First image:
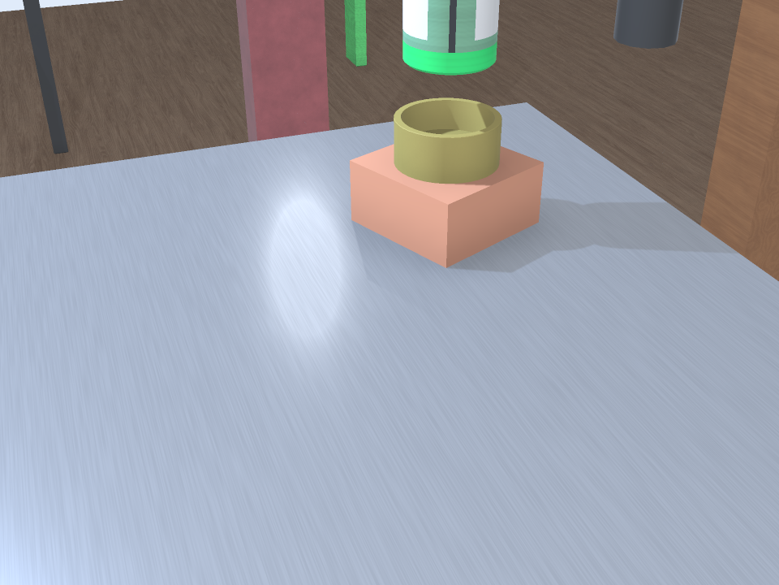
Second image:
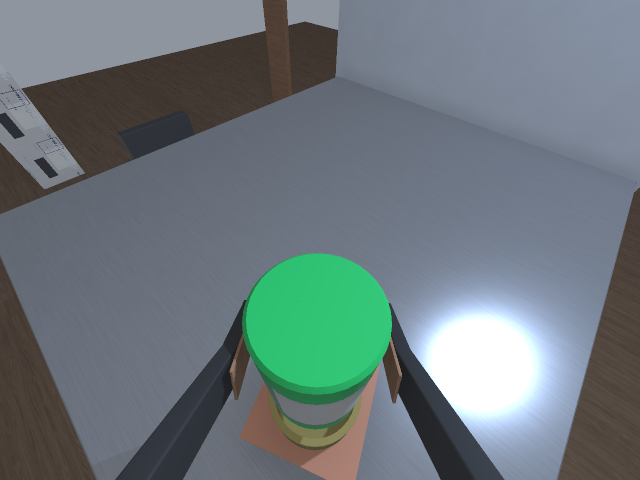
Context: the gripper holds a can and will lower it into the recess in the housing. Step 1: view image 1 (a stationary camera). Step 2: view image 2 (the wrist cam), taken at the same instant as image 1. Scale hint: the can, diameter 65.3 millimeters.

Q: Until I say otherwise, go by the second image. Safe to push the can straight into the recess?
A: Yes. It's lined up and straight, so slide it straight in.
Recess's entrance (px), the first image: (447, 116)
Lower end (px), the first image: (449, 60)
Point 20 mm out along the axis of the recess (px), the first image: (448, 89)
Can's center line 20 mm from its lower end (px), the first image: (450, 32)
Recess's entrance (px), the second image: (315, 388)
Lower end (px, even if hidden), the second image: (315, 375)
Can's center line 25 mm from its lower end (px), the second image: (316, 365)
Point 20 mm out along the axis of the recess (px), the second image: (315, 382)
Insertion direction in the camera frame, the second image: [-0.02, 0.65, 0.76]
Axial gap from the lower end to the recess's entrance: 41 mm
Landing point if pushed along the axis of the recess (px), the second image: (315, 389)
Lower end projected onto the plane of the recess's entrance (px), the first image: (447, 116)
